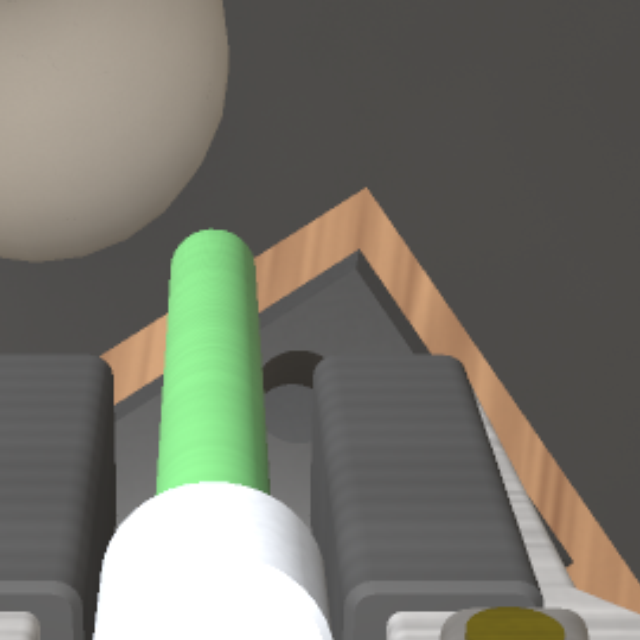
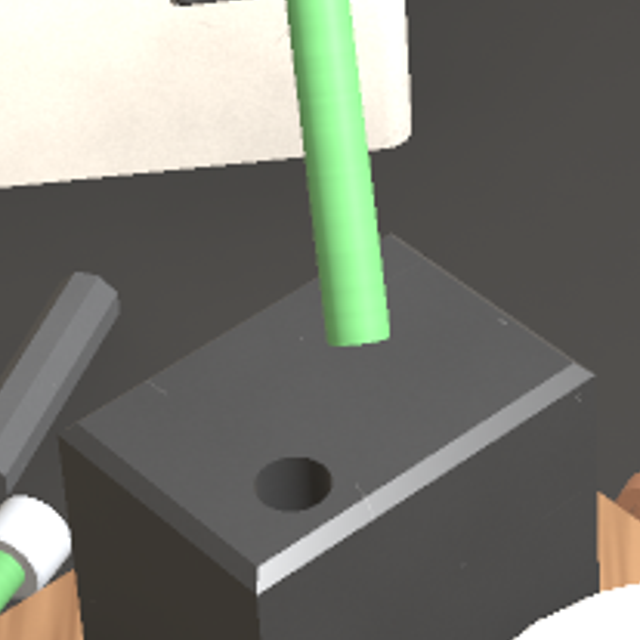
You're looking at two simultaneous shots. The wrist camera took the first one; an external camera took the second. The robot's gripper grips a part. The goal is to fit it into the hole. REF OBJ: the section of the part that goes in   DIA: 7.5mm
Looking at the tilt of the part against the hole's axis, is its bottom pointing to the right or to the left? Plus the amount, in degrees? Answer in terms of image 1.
0.2° left
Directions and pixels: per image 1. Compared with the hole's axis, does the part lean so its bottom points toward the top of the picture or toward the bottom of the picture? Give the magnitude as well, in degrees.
32.8° up
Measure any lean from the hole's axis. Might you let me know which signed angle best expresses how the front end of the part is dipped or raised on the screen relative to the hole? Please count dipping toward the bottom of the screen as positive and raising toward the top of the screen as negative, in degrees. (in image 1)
-32.8°
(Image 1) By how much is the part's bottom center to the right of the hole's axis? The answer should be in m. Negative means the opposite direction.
-0.0087
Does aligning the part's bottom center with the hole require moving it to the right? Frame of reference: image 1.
yes
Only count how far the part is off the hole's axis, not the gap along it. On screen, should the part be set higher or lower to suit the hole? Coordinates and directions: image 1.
lower
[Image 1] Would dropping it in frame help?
Yes
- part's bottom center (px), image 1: (213, 270)
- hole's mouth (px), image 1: (299, 396)
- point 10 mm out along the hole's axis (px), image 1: (303, 377)
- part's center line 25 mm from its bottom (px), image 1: (213, 372)
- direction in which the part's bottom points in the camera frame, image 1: [0.00, -0.40, 0.92]
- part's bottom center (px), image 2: (358, 339)
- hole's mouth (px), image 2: (293, 484)
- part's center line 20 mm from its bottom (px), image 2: (338, 171)
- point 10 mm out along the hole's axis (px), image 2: (288, 423)
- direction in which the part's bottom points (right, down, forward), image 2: [0.12, 0.99, 0.05]
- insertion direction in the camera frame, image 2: [0.04, 0.81, 0.58]
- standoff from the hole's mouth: 0.0274 m
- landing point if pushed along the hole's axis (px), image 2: (369, 508)
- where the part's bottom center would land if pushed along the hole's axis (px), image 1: (214, 337)
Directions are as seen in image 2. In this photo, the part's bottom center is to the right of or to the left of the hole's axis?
right
